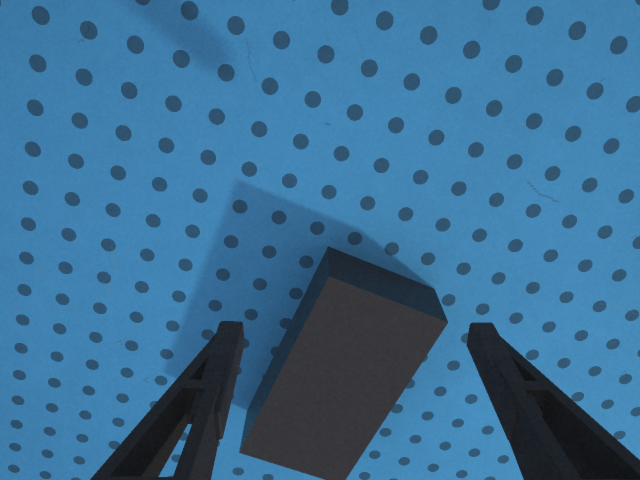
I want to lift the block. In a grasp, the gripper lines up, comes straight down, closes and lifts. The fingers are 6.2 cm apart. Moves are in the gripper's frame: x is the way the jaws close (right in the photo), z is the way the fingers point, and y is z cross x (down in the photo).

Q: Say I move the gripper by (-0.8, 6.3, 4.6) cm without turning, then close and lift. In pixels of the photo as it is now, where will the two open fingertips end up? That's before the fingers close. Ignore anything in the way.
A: (250, 394) and (399, 395)

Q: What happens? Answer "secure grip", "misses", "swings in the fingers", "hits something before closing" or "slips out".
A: secure grip

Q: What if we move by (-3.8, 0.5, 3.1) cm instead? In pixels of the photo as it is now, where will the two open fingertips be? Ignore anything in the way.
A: (147, 289) and (330, 290)

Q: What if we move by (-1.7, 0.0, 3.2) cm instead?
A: (205, 277) and (390, 278)
